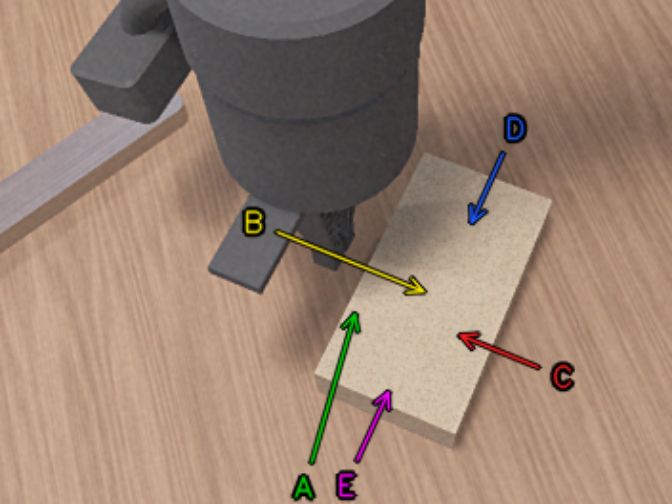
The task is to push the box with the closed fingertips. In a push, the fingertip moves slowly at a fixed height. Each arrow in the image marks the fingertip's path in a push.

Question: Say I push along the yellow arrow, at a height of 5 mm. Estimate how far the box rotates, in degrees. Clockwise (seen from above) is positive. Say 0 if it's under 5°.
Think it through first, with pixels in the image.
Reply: The push goes from (276, 232) to (423, 291).
In the image, it goes mostly right.
The center of mass is at (437, 294). Projected to the push's height, it's at (437, 300).
The push's line passes through the center of mass.
Pushing right, through the center of mass, slides it with almost no turn.
Answer: 0
